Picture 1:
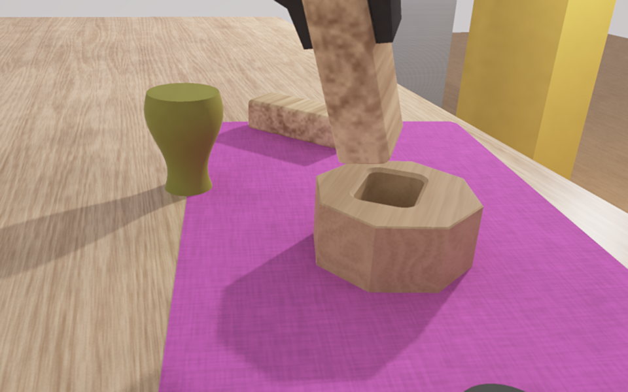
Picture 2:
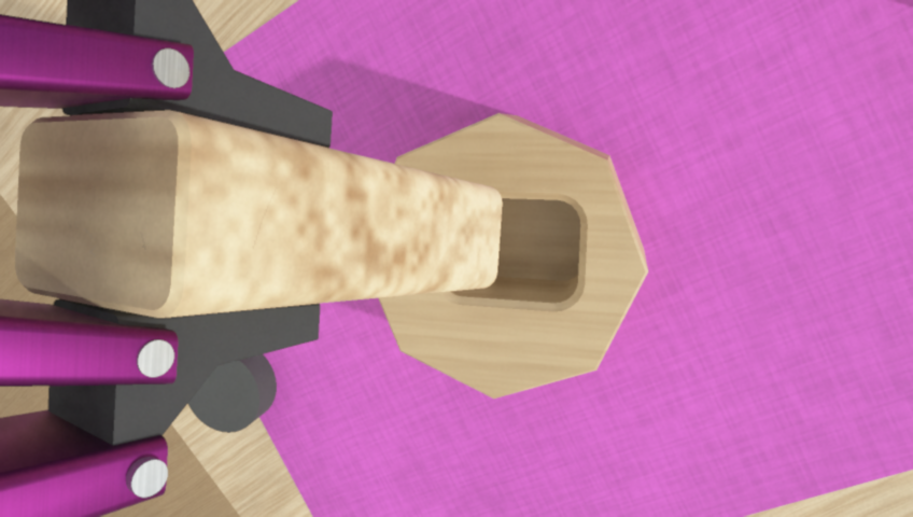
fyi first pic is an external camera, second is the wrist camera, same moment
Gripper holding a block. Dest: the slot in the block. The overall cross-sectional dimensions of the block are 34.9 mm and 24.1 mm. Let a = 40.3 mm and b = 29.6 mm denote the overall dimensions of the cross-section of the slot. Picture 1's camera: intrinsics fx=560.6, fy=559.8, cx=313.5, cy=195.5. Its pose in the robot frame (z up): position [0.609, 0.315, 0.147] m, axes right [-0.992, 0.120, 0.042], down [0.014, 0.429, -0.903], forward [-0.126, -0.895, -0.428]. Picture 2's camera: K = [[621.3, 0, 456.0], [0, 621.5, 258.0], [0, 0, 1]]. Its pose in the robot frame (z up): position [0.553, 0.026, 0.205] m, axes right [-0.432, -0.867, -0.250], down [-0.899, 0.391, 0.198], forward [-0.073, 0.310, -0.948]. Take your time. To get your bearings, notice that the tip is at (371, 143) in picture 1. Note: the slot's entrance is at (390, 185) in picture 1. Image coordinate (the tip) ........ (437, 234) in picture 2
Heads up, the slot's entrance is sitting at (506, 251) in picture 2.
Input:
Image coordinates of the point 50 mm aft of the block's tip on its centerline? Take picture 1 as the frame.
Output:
(352, 41)
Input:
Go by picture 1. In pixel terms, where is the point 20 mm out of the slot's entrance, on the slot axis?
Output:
(394, 148)
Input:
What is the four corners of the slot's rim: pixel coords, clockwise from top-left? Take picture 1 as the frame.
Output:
(371, 167), (426, 176), (412, 208), (350, 196)
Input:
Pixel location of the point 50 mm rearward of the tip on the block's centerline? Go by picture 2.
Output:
(294, 223)
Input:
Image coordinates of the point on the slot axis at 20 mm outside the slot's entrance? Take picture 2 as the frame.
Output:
(493, 266)
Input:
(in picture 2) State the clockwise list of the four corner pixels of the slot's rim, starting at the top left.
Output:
(438, 196), (581, 201), (576, 306), (438, 296)
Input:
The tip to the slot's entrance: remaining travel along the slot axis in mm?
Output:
25.2 mm
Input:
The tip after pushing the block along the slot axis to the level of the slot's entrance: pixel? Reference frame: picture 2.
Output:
(461, 219)
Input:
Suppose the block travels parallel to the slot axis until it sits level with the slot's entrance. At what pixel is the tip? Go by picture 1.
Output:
(367, 193)
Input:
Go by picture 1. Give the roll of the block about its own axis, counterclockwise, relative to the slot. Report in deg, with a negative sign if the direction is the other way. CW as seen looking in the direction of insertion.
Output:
0.0
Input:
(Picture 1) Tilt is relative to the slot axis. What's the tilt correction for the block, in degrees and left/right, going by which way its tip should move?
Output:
13.0° left
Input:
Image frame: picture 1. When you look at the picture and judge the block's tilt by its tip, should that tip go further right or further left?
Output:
The tip should go further left.
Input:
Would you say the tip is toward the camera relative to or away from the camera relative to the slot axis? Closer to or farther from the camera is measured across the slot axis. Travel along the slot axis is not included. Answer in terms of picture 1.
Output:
Toward
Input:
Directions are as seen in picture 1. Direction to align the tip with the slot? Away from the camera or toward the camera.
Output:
Away
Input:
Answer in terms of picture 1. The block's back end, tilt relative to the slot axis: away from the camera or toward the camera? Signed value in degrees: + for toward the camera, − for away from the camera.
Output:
12.3
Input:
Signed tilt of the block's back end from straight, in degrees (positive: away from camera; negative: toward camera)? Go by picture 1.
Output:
-12.3°
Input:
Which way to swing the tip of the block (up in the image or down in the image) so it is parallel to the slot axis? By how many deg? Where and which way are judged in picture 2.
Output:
Up, 10.4 degrees
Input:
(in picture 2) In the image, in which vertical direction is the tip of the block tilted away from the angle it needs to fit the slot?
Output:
Down
